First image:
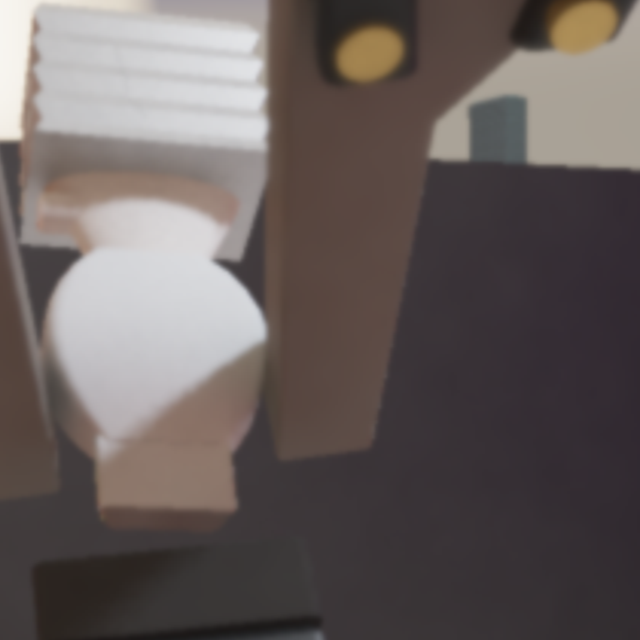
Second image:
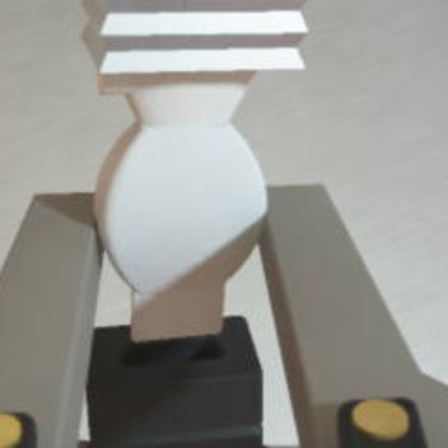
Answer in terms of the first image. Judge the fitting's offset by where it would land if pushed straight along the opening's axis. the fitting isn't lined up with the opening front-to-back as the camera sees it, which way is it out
forward, toward the camera
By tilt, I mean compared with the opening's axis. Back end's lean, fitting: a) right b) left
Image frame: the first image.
a
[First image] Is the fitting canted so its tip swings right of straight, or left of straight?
Left
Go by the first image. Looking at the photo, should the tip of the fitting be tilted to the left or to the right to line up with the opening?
To the right.
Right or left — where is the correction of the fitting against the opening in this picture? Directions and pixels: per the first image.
Left
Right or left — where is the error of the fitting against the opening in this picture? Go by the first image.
Right
